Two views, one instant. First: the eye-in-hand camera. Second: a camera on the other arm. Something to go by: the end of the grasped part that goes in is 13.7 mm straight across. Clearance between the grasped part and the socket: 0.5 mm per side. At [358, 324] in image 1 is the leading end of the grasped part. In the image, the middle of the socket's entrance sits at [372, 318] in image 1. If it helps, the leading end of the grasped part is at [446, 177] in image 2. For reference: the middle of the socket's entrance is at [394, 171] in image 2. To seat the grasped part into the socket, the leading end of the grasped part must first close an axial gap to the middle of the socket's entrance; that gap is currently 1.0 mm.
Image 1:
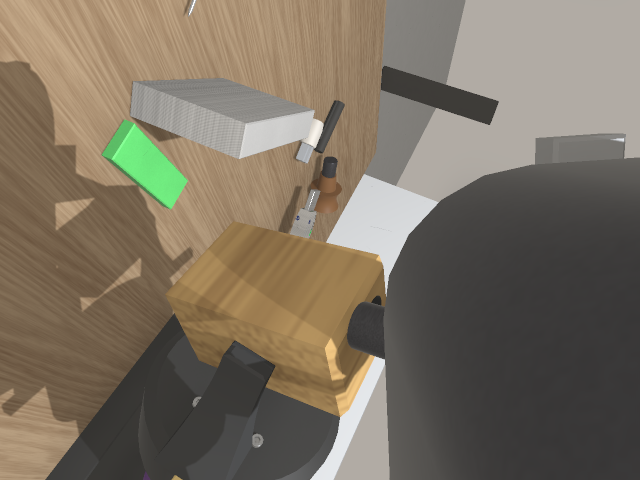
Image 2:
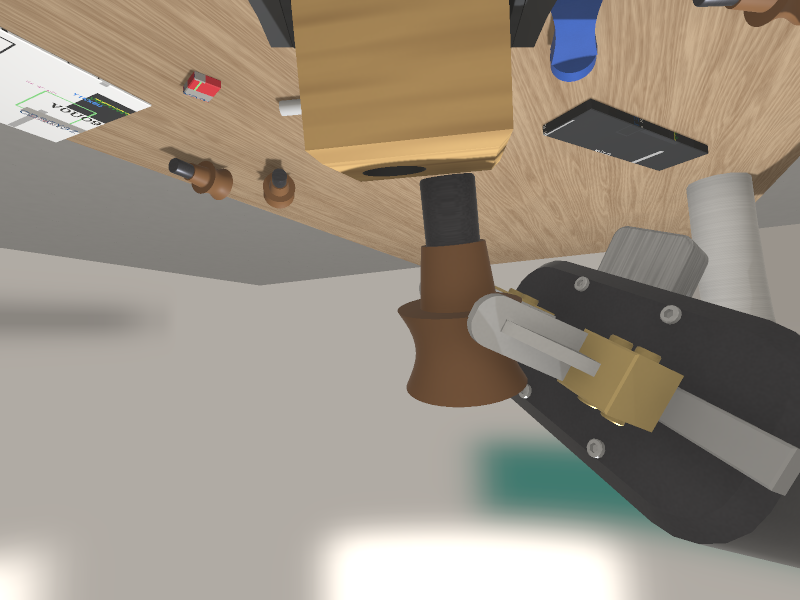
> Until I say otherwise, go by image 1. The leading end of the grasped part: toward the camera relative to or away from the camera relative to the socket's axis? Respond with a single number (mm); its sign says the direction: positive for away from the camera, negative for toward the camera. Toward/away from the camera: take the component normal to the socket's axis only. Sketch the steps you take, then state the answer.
Image 1: leading end at [358, 324], socket at [372, 318]
Image 2: leading end at [446, 177], socket at [394, 171]
Let g be the gap along the axis, d the offset away from image 1's camera, and s the offset downward in image 1
s ≈ 3.0 mm
In image 1 it looks -3.5 mm out along the axis: 0.96 g + 0.29 d = -3.5
In image 2 it looks 12.8 mm across the axis (right is positive): -0.71 d + 0.71 s = 12.8
Solving: g = 0.9 mm, d = -15.0 mm
Answer: -15.0
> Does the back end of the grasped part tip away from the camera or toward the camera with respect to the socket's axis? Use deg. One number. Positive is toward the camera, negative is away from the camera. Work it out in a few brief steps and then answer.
If it were straight, the grasped part would be seen about 71° from end-on
It's seen about 68° from end-on
Its back end leans 71 - 68 = 3° toward the camera, so its leading end points away from the camera
Answer: +3
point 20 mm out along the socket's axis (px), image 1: [435, 336]
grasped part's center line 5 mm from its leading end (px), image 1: [374, 329]
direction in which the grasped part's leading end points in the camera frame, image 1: [-0.86, -0.19, 0.48]
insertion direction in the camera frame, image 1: [-0.88, -0.20, 0.43]
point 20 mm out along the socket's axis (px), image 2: [400, 259]
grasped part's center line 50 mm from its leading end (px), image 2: [464, 368]
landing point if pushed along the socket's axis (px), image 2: [446, 173]
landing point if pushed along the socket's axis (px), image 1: [354, 323]
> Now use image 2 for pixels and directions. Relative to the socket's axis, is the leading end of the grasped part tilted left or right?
left
